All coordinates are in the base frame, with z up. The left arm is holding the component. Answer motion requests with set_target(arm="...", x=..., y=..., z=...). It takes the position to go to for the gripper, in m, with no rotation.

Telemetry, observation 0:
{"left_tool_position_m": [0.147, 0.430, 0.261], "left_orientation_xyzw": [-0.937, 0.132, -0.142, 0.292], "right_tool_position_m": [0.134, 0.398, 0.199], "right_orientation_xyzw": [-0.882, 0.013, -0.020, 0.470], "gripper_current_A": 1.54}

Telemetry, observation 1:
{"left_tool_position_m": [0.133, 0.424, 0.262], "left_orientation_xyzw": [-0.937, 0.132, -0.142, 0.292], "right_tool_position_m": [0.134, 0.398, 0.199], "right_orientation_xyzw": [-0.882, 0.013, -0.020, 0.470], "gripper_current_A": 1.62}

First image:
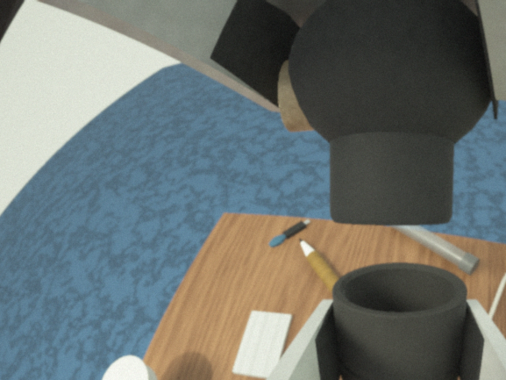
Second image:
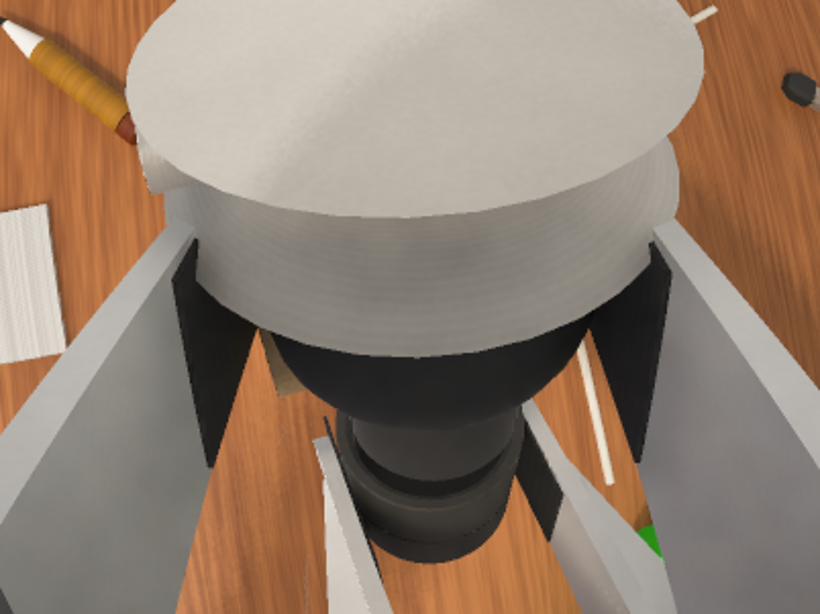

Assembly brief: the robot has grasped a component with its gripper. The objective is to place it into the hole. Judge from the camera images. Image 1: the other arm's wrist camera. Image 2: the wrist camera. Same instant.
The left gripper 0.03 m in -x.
set_target(arm="left", x=0.103, y=0.424, z=0.262)

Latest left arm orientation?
[-0.937, 0.132, -0.142, 0.292]
